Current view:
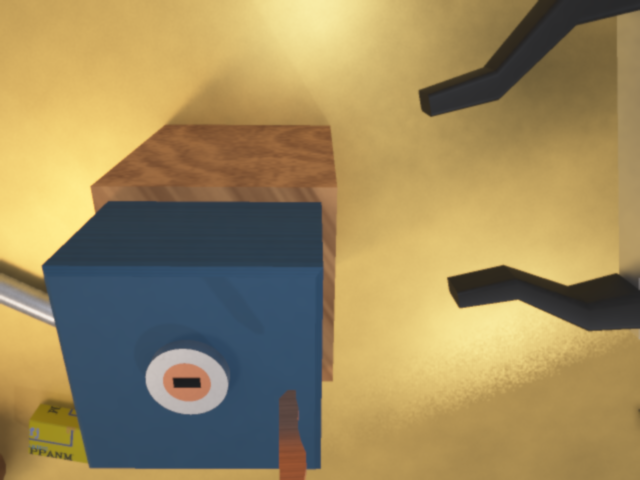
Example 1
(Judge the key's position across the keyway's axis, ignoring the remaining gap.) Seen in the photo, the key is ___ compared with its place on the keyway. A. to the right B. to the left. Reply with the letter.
A
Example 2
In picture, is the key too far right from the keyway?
Yes
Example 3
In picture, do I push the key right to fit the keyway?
No
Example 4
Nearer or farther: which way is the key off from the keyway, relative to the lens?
Nearer
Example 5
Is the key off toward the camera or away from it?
toward
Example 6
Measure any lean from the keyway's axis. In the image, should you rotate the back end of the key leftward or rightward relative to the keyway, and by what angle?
Leftward, 3.8°
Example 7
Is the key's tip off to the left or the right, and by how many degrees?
The left, 3.8°
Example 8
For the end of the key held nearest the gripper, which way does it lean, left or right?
right
